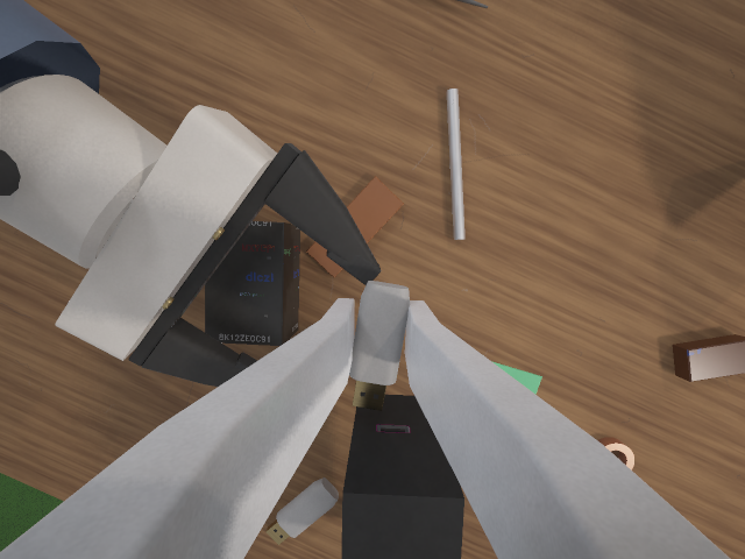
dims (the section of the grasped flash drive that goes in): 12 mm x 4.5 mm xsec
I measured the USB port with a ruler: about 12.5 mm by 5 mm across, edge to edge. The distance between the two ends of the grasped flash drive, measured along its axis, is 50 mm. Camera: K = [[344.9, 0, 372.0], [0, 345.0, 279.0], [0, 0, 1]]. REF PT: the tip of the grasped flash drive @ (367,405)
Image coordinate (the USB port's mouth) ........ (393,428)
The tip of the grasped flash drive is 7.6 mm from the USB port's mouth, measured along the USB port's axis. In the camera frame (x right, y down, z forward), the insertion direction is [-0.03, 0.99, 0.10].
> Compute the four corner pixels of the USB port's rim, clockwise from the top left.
(377,424), (408,426), (409,432), (377,431)
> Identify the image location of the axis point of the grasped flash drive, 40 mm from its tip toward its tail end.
(383,309)
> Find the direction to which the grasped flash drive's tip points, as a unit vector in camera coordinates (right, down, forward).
[-0.16, 0.98, 0.15]
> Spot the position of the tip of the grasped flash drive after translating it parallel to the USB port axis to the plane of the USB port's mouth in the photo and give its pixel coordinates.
(366,424)
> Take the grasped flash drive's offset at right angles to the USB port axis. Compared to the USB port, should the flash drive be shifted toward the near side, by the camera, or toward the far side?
Toward the near side, 2.7 mm.
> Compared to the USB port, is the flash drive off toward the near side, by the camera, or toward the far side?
Toward the far side, 2.7 mm.
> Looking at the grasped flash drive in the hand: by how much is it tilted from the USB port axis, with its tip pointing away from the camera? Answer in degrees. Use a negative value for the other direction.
3
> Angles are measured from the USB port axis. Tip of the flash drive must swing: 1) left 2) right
2
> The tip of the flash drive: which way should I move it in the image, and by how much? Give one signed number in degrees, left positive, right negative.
-8°
